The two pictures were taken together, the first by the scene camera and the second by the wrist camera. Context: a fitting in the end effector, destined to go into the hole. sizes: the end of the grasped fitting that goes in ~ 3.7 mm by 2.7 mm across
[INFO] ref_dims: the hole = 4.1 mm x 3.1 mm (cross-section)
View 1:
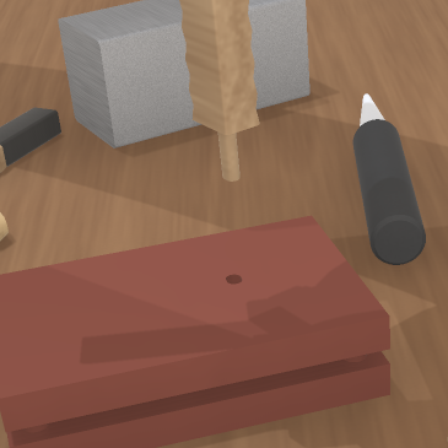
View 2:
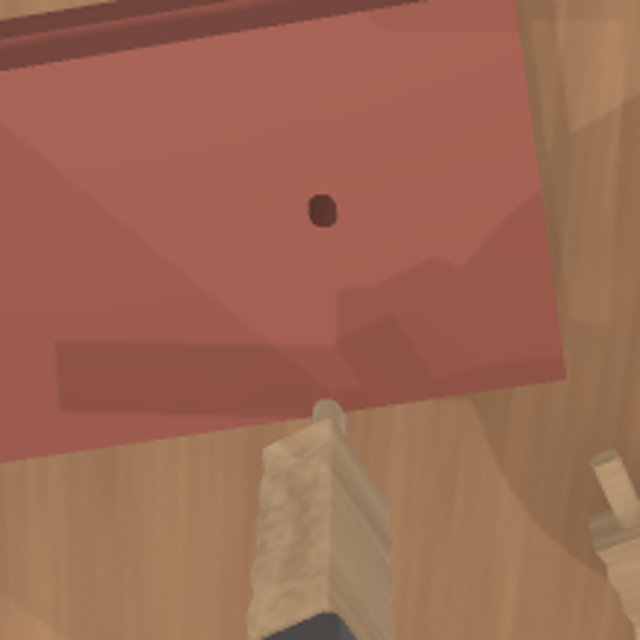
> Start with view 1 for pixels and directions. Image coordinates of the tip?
(231, 177)
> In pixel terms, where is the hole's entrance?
(233, 279)
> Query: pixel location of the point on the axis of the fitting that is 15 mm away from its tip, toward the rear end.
(223, 98)
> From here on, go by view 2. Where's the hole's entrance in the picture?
(322, 211)
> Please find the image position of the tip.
(329, 413)
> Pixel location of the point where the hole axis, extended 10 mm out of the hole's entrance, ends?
(321, 253)
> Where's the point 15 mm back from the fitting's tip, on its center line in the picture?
(326, 508)
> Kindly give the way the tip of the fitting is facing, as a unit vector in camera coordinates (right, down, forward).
[0.01, -0.41, 0.91]
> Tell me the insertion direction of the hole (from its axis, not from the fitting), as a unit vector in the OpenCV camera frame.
[0.00, -0.41, 0.91]
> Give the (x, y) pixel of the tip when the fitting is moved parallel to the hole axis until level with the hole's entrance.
(331, 284)
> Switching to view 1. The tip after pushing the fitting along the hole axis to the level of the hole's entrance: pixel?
(242, 300)
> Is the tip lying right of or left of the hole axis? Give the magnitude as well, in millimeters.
1.4 mm right
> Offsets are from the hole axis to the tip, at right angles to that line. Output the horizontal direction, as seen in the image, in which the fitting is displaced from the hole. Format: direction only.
right
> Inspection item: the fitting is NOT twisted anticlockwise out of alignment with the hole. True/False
False
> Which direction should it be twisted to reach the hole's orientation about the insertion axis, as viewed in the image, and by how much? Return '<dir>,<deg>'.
clockwise,19
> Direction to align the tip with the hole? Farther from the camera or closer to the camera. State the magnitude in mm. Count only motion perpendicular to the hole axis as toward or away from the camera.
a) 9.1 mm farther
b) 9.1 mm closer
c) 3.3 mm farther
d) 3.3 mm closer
a
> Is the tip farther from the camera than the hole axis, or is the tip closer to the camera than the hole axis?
Closer
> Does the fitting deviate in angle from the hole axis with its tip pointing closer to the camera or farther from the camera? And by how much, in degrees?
0°
